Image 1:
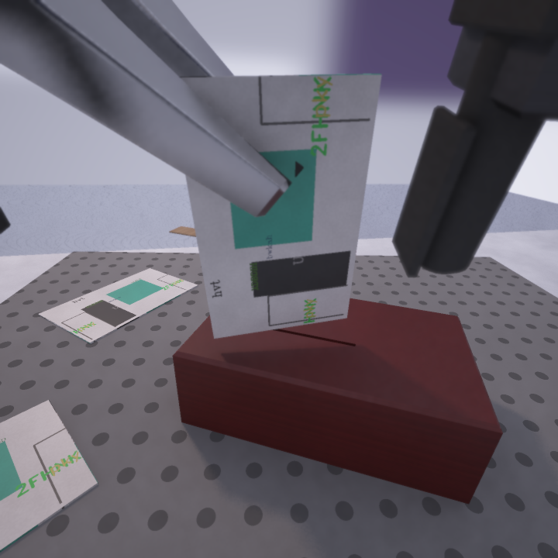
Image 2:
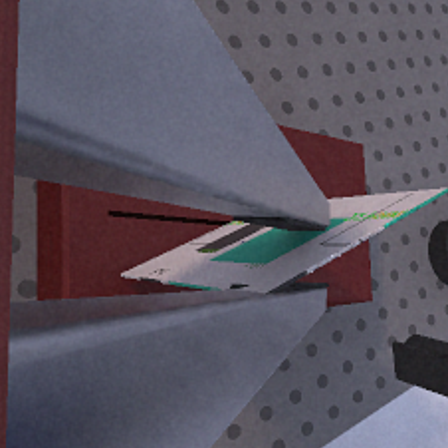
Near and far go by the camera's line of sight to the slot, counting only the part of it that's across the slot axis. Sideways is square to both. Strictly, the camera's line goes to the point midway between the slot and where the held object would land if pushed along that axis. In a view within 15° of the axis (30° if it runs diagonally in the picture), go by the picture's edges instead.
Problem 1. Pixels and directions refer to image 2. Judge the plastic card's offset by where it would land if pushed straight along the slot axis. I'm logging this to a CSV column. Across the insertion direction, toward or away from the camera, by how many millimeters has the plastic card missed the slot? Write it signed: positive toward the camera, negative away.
5
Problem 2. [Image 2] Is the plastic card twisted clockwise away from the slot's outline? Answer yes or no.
No
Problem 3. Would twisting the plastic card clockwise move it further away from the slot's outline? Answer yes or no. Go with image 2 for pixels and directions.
No
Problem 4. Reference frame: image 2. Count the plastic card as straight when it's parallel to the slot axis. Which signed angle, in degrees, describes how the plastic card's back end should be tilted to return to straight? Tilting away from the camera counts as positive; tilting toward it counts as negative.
+4°
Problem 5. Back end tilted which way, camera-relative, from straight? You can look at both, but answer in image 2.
Toward the camera.
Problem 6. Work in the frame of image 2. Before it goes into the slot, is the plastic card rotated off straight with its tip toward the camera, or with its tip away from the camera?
It's rotated with its tip away from the camera.
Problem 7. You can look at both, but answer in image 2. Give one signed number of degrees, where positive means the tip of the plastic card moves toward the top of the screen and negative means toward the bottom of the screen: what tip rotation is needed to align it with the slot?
-8
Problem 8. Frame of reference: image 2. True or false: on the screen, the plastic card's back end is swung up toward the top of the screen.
False
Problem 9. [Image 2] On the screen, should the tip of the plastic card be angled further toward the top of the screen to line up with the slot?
No
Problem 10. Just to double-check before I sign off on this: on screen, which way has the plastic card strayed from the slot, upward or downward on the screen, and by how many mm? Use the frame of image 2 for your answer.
Downward, 5 mm
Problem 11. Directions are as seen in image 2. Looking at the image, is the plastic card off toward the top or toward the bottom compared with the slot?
It's off toward the bottom of the image.
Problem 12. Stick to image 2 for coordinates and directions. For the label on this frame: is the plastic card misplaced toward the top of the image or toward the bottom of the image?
Bottom
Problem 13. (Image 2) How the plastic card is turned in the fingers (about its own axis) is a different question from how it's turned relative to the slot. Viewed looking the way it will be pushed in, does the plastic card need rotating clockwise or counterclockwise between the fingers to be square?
clockwise
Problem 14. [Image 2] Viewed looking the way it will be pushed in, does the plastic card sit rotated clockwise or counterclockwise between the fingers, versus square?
counterclockwise
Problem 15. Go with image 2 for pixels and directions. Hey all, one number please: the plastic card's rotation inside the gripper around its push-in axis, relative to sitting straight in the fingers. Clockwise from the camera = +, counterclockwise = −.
-28°
